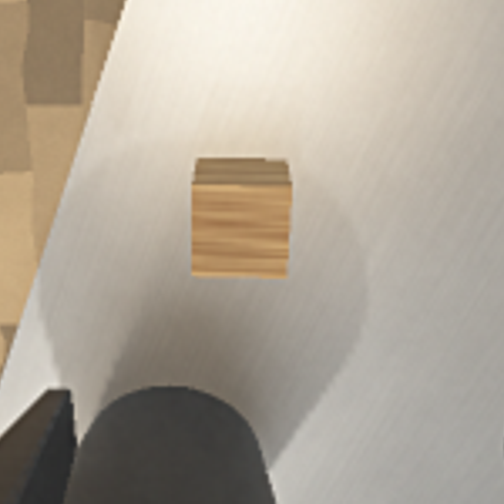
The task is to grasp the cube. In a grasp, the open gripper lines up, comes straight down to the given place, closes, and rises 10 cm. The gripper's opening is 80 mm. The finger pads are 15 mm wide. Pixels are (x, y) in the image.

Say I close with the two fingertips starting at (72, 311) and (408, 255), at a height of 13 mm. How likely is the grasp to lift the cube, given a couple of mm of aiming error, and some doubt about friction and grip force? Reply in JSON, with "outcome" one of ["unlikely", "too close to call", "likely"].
{"outcome": "too close to call"}
